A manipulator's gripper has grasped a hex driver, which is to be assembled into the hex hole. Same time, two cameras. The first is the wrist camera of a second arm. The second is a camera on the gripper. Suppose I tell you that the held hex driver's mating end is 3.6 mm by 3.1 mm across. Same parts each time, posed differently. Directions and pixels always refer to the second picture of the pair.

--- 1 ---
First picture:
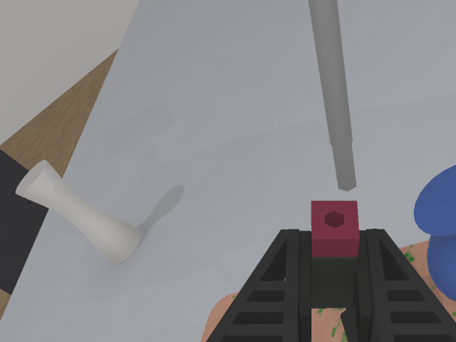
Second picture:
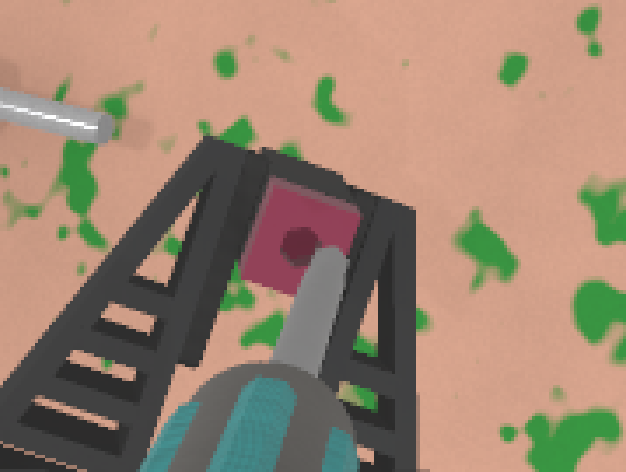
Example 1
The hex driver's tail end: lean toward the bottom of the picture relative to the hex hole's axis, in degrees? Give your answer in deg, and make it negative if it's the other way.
-2
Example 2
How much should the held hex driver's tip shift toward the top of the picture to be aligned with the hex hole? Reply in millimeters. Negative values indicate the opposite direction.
-0.1

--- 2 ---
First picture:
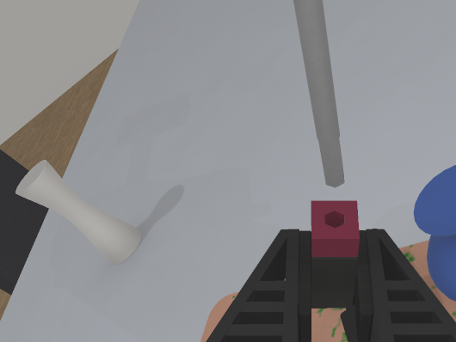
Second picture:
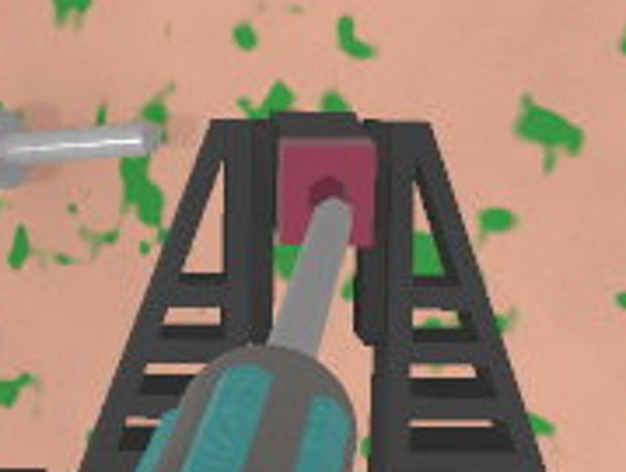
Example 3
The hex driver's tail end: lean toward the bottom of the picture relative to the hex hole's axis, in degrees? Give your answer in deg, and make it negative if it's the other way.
0
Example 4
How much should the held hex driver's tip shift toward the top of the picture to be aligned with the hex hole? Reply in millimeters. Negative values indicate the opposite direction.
0.0

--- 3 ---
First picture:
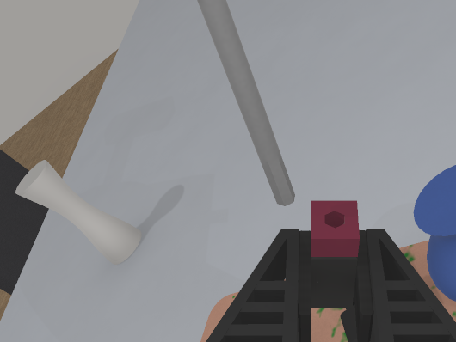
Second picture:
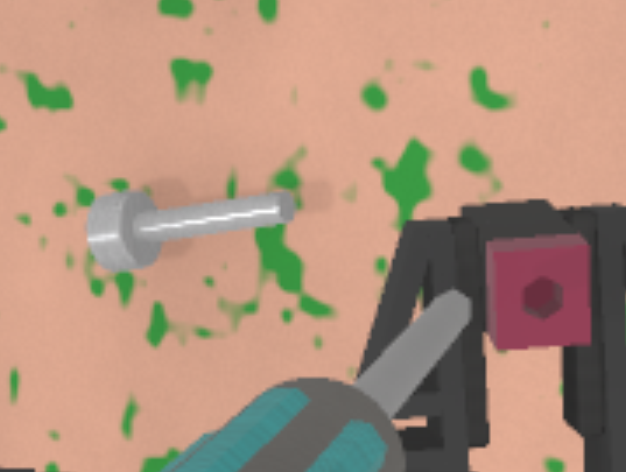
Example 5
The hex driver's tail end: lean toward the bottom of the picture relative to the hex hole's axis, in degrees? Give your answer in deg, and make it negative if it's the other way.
-5
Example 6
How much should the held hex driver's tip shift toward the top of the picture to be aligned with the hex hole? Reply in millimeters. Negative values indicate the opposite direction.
0.0

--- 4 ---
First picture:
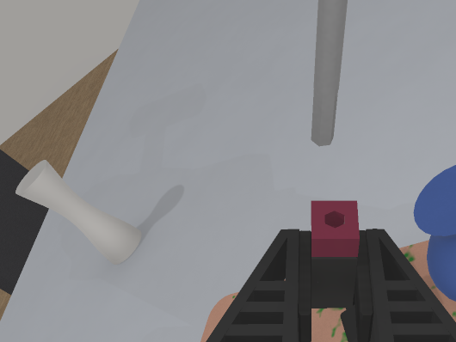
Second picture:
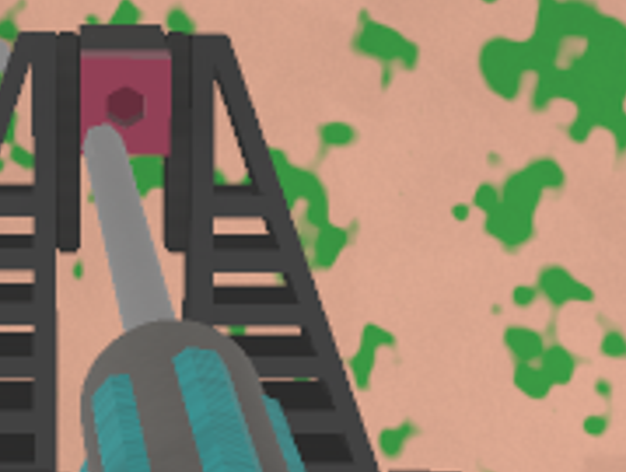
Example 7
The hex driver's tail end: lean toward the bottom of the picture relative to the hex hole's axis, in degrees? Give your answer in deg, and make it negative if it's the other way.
2
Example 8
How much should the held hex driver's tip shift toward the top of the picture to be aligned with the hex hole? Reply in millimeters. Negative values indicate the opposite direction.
-0.2
